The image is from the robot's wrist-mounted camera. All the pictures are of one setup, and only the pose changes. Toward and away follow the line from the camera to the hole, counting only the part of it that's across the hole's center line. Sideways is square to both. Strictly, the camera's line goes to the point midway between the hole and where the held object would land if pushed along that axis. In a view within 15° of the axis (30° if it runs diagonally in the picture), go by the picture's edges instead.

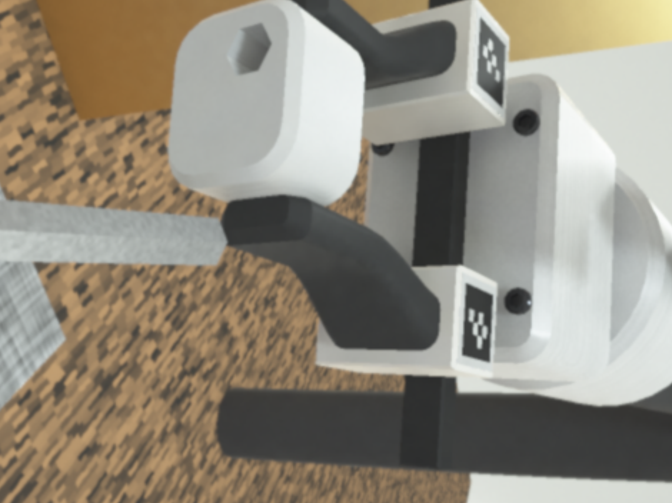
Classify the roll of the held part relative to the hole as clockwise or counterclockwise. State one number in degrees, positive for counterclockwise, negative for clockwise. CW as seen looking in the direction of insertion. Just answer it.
-6
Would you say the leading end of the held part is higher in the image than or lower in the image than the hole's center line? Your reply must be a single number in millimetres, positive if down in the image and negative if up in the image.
+23.7

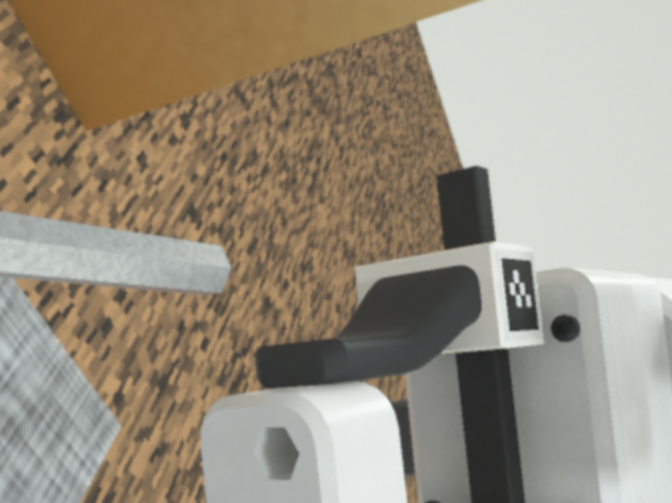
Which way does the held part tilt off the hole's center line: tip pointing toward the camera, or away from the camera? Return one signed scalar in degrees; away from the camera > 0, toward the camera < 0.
-1
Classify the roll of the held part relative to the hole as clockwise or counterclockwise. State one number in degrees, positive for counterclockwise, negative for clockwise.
-3
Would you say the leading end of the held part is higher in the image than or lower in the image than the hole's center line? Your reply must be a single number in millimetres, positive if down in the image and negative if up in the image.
-23.2
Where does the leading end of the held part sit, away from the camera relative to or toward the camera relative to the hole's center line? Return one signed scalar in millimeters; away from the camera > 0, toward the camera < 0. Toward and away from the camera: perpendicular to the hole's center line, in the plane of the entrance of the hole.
+4.6

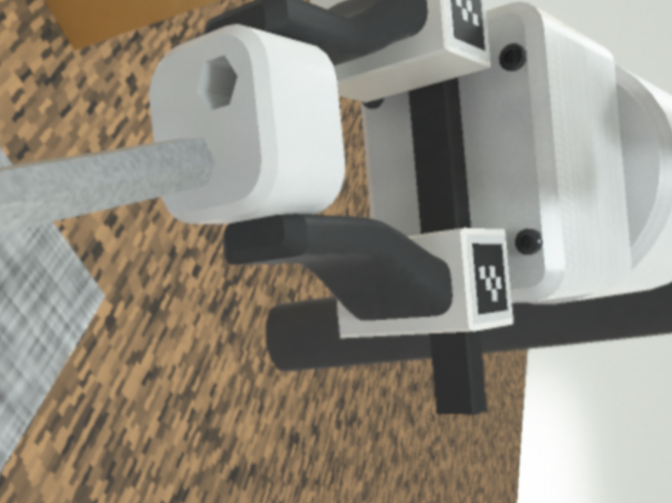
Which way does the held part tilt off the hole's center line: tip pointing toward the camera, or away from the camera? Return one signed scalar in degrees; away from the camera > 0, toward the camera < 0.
+4
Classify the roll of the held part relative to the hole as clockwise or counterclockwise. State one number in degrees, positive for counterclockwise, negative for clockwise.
-12
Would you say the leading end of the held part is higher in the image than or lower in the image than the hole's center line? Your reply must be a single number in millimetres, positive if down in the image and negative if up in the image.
+9.8
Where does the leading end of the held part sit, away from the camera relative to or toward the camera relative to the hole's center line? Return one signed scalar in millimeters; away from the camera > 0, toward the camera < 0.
-3.0

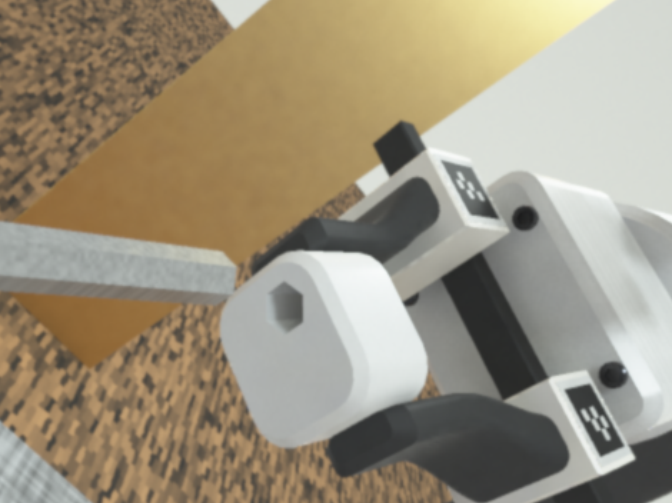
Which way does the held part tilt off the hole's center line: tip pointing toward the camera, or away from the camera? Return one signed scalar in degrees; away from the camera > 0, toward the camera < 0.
-2
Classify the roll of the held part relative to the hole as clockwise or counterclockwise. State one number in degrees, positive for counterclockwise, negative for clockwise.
-6
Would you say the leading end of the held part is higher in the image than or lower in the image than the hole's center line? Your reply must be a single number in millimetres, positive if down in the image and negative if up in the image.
-4.0

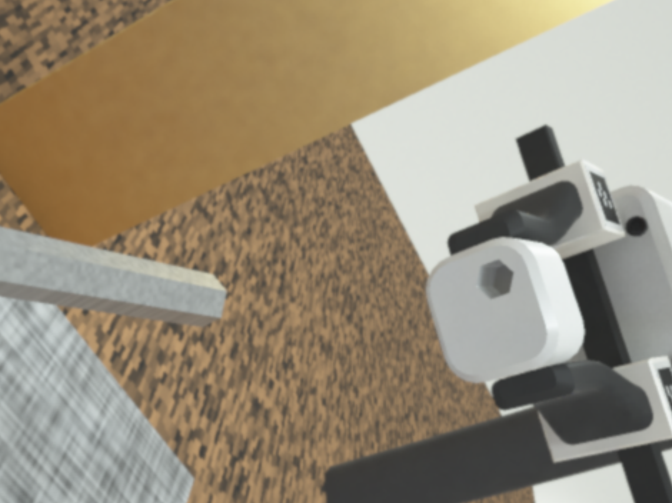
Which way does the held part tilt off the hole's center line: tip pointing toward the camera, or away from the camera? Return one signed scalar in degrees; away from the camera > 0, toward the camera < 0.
-3
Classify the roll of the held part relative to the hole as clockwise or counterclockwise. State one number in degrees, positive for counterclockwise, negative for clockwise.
+3
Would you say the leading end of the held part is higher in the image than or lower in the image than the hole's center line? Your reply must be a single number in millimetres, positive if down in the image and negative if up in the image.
+4.4
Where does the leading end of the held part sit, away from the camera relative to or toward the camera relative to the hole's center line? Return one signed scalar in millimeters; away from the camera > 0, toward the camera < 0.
+11.3

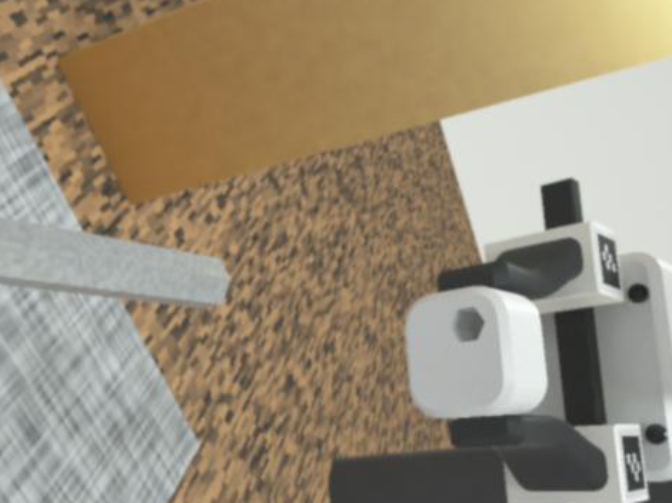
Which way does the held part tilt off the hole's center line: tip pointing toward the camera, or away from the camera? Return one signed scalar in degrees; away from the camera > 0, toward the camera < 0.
0
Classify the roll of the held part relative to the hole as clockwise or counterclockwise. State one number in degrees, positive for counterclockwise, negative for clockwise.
0
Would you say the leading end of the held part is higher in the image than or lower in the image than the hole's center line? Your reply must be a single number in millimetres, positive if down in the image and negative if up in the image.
-0.3
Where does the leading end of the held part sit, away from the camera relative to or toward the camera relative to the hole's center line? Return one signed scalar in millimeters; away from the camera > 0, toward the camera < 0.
+0.1

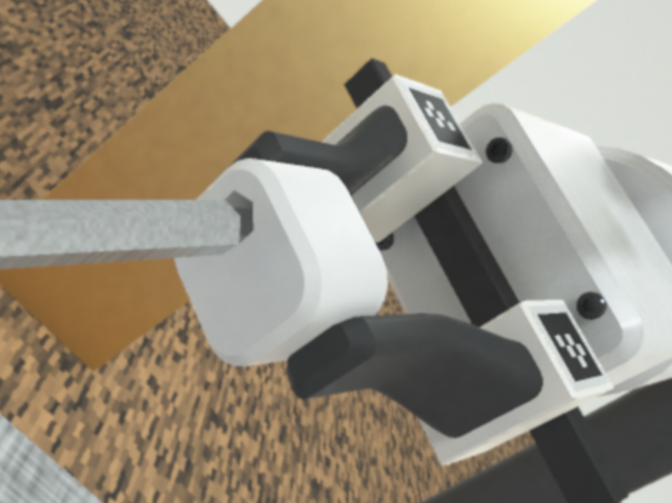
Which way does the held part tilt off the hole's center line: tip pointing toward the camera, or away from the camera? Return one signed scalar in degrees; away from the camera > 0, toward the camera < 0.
-3
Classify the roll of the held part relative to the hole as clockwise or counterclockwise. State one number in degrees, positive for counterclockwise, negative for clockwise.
-10
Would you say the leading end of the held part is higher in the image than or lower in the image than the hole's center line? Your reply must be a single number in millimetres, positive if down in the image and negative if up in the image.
+1.2
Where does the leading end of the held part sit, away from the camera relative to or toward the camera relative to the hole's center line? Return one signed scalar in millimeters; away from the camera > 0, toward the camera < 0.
-3.3
